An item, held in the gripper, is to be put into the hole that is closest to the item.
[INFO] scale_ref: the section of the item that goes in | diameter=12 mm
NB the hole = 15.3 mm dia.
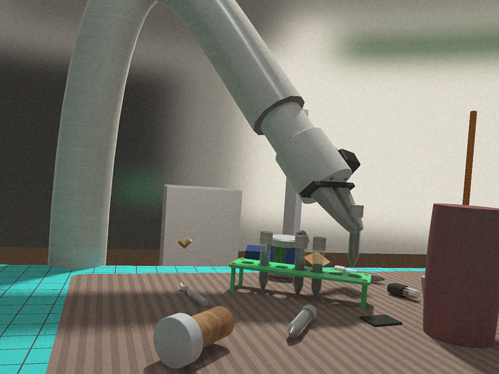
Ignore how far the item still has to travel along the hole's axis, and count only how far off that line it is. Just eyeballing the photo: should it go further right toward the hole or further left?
It should go further right.

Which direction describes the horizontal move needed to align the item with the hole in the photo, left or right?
Right
